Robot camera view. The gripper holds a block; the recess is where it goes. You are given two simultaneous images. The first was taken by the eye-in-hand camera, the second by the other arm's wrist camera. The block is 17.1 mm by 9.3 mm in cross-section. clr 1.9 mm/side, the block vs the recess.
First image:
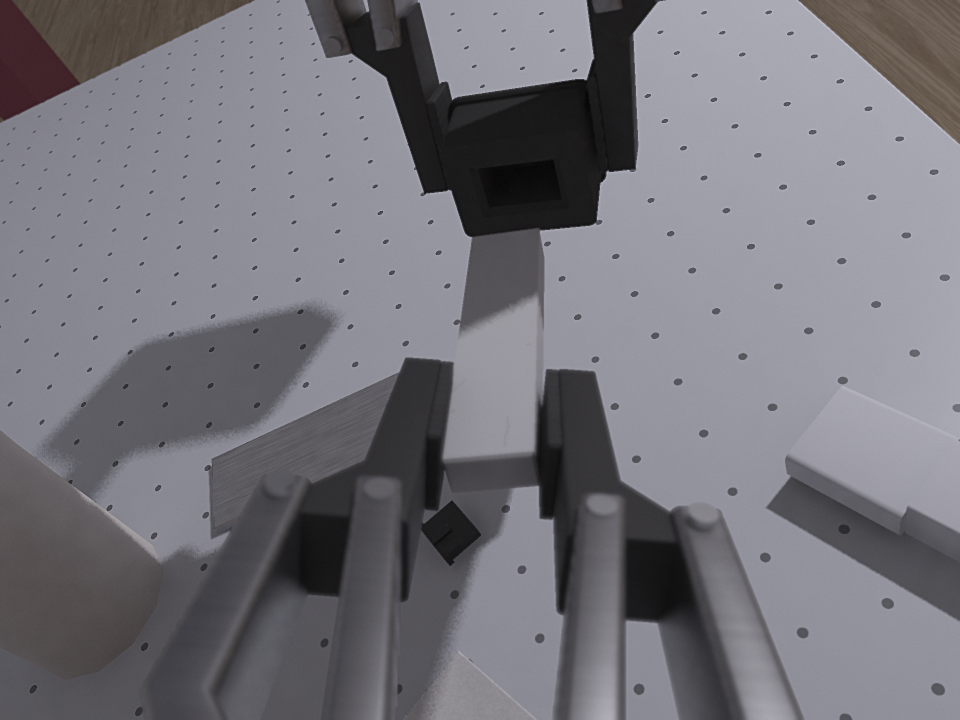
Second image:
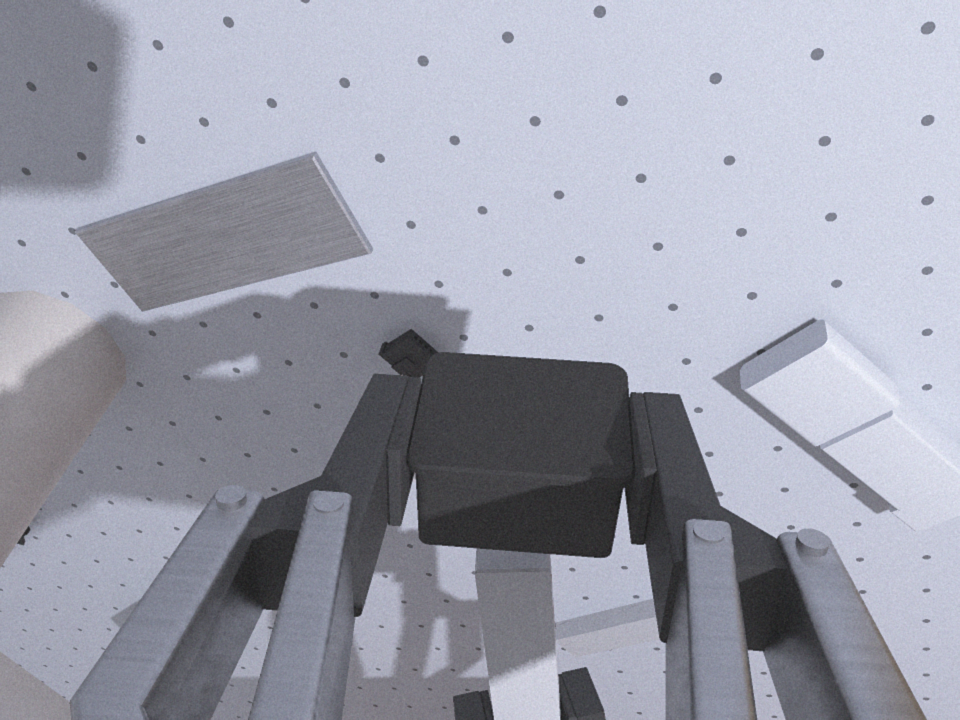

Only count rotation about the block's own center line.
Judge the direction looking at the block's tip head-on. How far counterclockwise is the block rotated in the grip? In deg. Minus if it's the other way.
-13.5

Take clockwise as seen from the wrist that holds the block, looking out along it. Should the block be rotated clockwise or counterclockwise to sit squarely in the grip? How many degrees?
13.5° clockwise

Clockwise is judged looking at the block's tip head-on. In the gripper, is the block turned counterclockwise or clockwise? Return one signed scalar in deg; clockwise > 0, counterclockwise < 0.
13.5

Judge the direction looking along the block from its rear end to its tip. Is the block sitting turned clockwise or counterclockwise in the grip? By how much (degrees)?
13.5° counterclockwise
